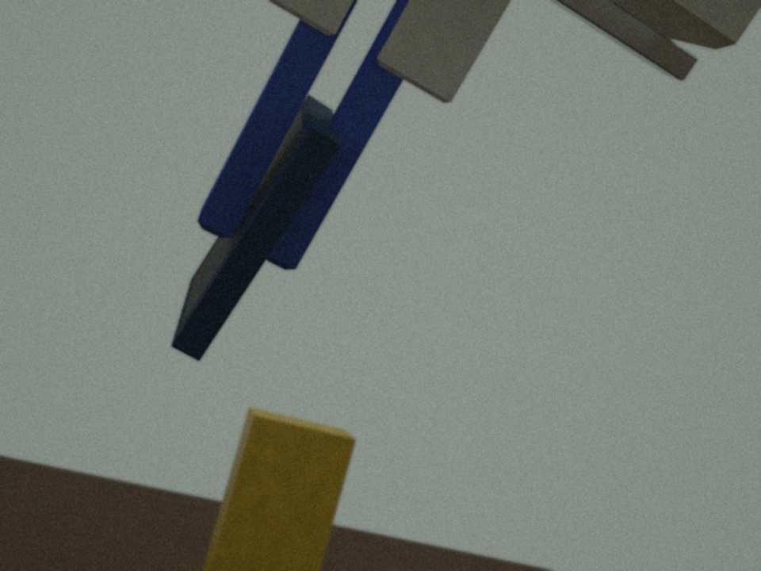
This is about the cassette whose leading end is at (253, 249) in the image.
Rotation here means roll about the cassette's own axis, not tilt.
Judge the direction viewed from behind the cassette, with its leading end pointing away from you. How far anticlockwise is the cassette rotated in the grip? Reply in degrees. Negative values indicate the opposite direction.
+4
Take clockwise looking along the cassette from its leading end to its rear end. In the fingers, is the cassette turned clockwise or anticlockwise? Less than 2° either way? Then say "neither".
Clockwise
